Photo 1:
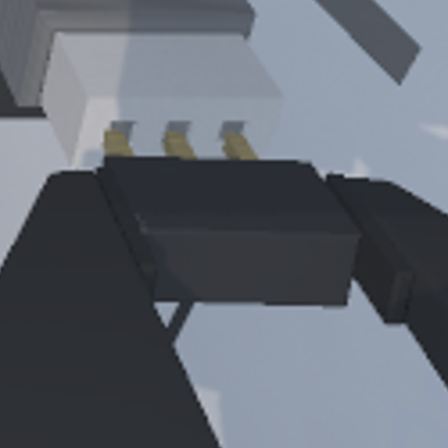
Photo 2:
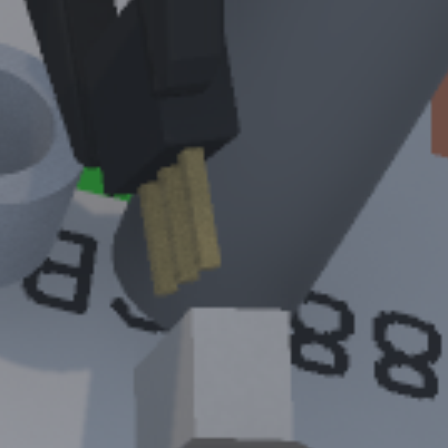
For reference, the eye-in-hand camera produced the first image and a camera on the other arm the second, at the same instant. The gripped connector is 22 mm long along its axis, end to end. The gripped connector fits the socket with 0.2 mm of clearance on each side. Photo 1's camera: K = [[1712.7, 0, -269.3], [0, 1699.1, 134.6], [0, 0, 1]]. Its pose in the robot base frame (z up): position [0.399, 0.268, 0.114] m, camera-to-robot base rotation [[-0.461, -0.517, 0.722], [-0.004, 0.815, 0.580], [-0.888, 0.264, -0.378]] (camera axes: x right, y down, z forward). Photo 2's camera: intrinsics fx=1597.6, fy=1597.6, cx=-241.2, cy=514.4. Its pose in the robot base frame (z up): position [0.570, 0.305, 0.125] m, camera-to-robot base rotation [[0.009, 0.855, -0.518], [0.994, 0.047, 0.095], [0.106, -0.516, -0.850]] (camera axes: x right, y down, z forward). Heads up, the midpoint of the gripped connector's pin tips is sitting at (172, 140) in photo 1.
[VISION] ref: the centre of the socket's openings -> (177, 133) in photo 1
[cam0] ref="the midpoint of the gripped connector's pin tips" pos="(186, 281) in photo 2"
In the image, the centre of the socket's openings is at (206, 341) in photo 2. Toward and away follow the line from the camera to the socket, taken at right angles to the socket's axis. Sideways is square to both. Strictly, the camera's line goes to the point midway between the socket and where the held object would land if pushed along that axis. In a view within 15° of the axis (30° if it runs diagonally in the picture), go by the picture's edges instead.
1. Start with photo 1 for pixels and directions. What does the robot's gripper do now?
Tilt the gripped connector's back end 13° farther from the camera, pivoting on its tip. Turn it 2° clockwise, as seen from its back end. Shift the gripped connector 0.7 mm right and 3.3 mm farther from the camera. Then slide it straight in.

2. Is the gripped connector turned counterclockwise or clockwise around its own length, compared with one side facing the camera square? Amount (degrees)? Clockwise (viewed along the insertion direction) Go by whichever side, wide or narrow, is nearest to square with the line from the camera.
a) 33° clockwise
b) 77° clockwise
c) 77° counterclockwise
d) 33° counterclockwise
a
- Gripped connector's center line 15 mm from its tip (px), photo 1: (217, 222)
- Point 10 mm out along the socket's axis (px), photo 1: (217, 202)
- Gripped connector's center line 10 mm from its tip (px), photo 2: (168, 162)
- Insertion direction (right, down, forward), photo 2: [-0.03, 0.98, -0.18]
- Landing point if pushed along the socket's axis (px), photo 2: (187, 331)
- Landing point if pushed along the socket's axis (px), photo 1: (156, 111)

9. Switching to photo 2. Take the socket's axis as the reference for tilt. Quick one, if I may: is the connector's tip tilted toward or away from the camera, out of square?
Away

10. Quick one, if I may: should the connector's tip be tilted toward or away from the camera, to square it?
Toward
